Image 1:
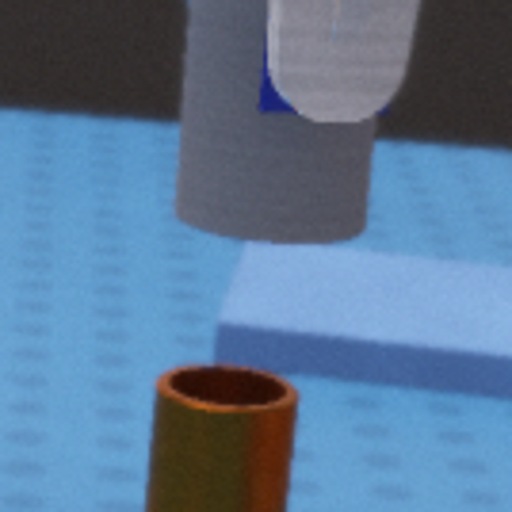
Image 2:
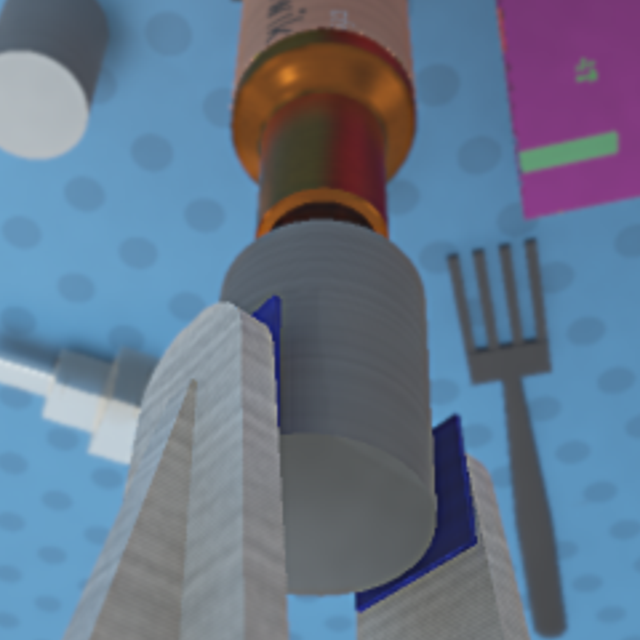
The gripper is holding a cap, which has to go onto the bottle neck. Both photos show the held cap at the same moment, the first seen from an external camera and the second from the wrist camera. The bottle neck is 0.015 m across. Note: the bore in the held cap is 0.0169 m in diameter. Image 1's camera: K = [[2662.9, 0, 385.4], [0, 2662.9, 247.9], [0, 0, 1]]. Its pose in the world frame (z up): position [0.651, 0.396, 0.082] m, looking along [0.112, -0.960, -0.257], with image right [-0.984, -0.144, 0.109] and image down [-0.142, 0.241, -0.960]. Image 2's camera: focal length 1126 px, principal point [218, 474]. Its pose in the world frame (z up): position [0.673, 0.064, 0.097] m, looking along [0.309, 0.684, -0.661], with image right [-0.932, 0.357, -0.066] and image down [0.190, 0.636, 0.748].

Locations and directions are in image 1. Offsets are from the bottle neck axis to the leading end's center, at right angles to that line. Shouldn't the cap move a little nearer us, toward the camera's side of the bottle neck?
Yes
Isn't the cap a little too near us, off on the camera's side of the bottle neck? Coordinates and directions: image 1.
No
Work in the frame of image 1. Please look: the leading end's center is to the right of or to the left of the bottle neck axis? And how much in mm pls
Right, 3 mm
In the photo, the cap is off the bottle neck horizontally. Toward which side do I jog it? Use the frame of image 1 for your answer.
The left side
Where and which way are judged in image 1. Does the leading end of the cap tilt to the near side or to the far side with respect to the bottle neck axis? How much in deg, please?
Near side, 2°
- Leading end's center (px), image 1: [269, 222]
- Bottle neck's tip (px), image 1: [227, 386]
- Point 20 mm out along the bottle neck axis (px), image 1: [246, 199]
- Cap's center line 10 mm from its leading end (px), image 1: [278, 127]
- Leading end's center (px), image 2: [321, 305]
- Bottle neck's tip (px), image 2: [321, 247]
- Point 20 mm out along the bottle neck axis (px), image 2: [320, 371]
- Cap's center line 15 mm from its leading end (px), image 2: [316, 412]
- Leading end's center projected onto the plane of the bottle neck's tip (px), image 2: [322, 205]
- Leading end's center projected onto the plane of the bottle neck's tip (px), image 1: [254, 374]
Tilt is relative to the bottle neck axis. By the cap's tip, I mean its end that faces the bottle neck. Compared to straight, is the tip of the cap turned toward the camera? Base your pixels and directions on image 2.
No
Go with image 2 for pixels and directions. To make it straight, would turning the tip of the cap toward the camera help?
Yes
